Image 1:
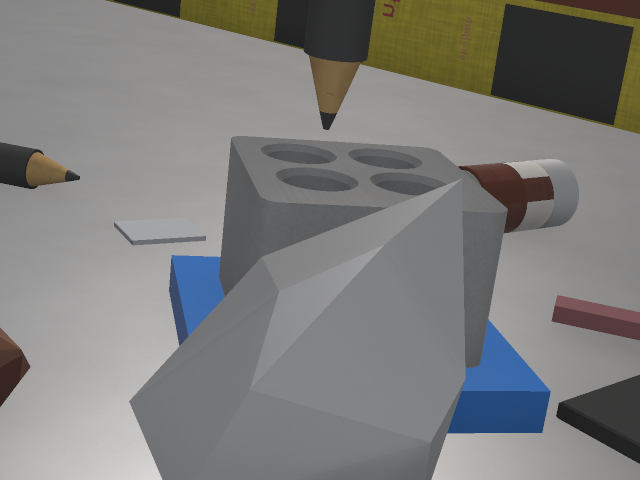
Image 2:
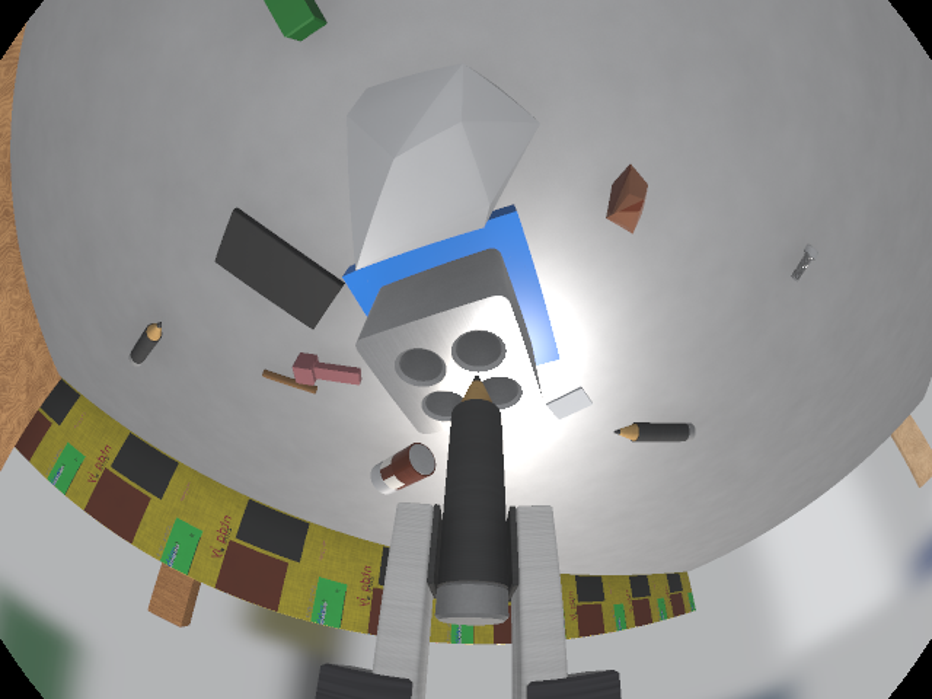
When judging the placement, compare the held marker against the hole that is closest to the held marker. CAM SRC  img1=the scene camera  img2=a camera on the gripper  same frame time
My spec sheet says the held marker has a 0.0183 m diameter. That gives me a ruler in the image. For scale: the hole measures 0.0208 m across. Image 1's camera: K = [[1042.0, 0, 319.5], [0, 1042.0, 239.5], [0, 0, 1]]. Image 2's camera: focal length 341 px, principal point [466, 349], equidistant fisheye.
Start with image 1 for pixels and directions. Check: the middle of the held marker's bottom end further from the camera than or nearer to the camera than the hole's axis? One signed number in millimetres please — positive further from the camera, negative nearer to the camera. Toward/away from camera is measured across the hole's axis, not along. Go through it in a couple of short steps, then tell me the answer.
Image 1: leading end at [326, 129], hole at [317, 178]
Image 2: leading end at [477, 376], hole at [478, 352]
Let g be the gap along the axis, d the offset away from image 1's camera, and s the offset to the right in image 1
s ≈ 0.9 mm
In image 1 it looks 14.8 mm out along the axis: 0.96 g + 0.26 d = 14.8
In image 2 it looks 10.0 mm out along the axis: 0.64 g + 0.76 d + 0.07 s = 10.0
Solving: g = 15.4 mm, d = 0.1 mm
=> 0.1
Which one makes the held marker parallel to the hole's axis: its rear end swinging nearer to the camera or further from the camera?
further
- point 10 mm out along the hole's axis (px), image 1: [320, 146]
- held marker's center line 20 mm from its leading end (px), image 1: [334, 61]
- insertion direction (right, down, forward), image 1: [-0.11, 0.94, 0.32]
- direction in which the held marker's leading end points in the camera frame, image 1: [-0.12, 0.92, 0.36]
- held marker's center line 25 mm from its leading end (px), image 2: [476, 422]
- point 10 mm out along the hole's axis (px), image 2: [479, 367]
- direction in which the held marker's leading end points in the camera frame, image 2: [0.03, -0.60, 0.80]
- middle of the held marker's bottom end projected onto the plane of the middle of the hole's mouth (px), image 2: [476, 352]
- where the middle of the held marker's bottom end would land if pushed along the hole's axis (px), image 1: [320, 179]
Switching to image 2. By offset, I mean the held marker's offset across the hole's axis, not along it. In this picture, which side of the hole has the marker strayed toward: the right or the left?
It has strayed toward the left.
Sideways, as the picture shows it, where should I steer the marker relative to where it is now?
Further right
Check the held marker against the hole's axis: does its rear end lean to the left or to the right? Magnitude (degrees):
1° left
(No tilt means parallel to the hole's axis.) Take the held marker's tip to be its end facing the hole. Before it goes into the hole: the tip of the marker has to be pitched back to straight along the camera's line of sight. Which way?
Toward the lens
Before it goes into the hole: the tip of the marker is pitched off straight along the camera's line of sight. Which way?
Away from the lens
